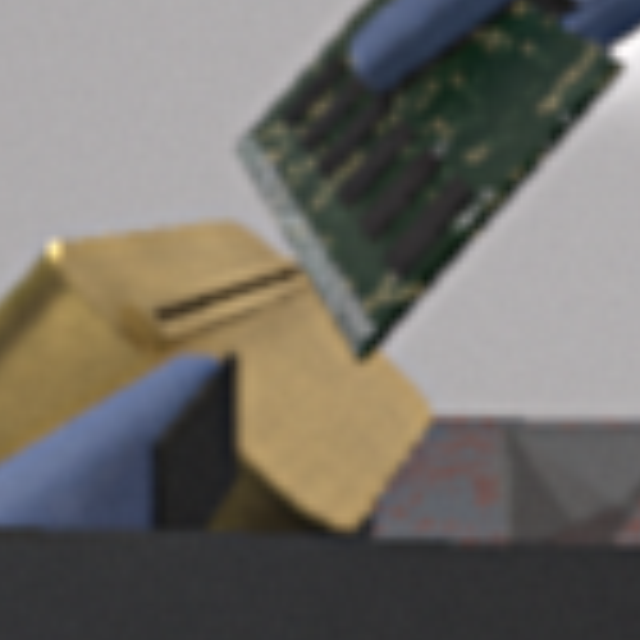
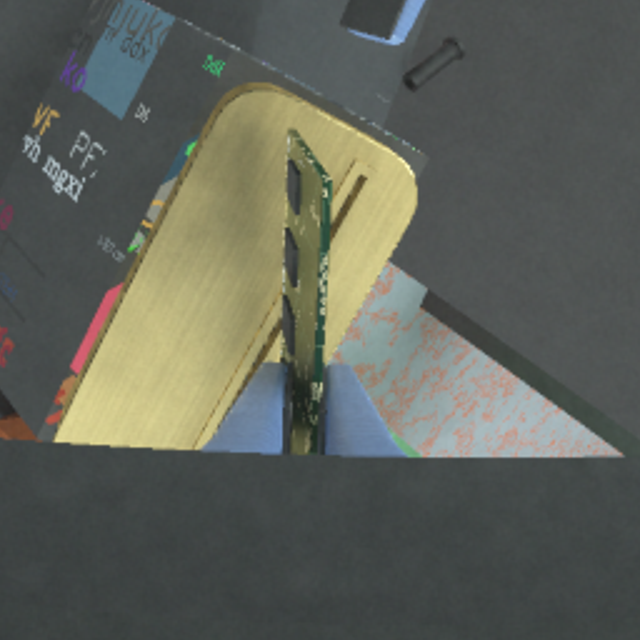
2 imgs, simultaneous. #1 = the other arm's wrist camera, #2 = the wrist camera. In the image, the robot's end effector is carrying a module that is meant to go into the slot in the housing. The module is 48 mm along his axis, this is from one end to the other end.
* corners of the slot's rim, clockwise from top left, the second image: (355, 180), (363, 185), (186, 496), (179, 493)
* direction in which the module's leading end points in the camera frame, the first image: [-0.66, 0.75, -0.01]
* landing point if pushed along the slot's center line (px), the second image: (279, 320)
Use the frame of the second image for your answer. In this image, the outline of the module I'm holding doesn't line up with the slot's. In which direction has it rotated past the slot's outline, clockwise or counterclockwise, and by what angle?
Counterclockwise, 27°.
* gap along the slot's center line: 1.15 cm
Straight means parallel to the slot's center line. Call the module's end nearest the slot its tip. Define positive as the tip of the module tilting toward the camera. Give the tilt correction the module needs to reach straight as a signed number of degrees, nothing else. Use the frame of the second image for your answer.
-3
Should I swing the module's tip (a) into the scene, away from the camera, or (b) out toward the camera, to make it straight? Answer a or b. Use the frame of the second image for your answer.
a
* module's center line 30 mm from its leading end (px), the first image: (426, 82)
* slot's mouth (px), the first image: (241, 289)
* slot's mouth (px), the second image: (266, 348)
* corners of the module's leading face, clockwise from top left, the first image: (235, 151), (243, 157), (359, 358), (349, 351)
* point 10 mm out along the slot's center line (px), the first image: (287, 240)
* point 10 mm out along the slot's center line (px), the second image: (269, 364)
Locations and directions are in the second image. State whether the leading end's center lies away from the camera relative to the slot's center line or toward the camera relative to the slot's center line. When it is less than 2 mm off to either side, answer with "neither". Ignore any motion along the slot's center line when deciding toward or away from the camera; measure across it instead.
toward
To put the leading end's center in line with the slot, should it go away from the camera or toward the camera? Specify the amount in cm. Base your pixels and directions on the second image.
away, 0.62 cm
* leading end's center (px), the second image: (283, 337)
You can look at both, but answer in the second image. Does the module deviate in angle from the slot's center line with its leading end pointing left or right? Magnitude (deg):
left, 1°
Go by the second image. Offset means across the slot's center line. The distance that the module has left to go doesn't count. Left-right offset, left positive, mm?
-4.5 mm
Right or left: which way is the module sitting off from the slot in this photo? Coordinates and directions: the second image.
right
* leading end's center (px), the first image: (287, 238)
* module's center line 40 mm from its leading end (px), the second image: (308, 425)
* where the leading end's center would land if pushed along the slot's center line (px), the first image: (232, 295)
